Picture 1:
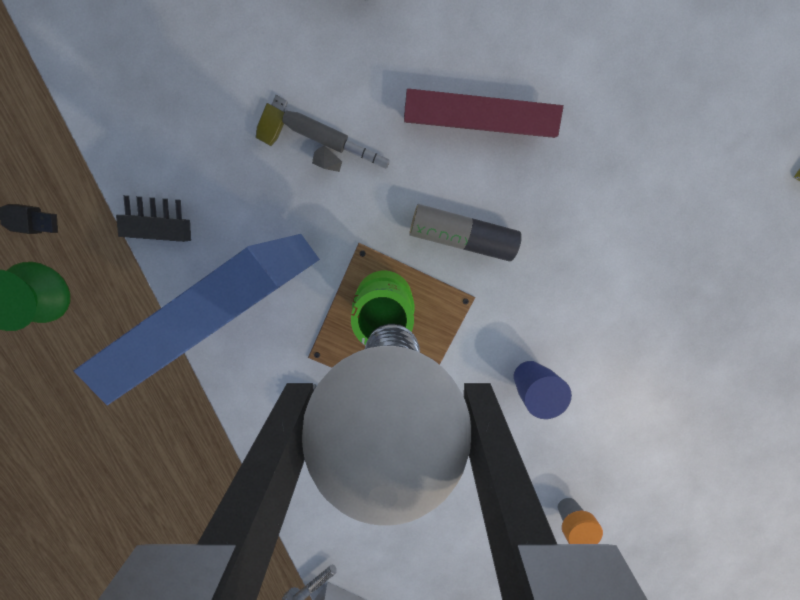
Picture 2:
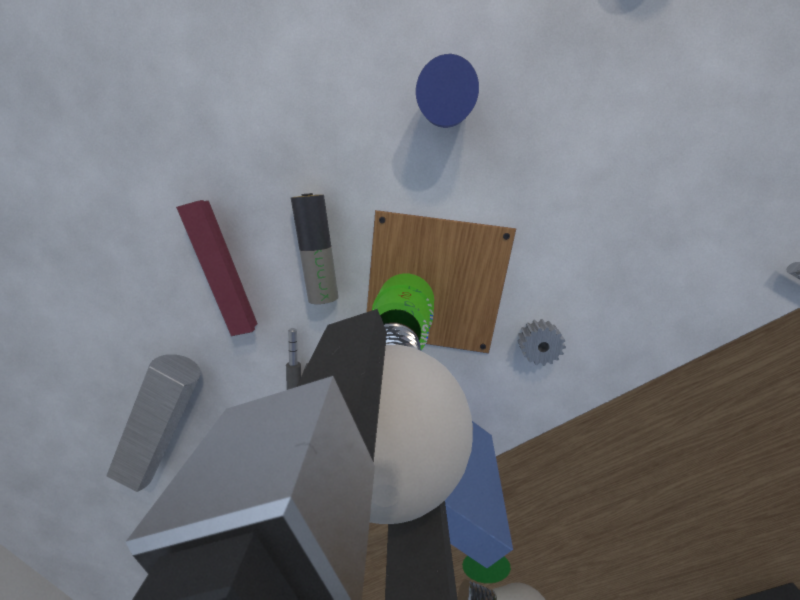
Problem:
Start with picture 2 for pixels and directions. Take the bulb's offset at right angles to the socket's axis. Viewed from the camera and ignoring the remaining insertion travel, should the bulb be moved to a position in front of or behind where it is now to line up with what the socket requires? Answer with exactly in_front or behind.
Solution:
behind
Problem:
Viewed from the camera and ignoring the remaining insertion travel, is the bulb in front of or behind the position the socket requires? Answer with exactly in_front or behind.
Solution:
in_front
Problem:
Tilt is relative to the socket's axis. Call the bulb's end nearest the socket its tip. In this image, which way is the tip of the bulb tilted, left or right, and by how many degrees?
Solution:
Left, 6 degrees
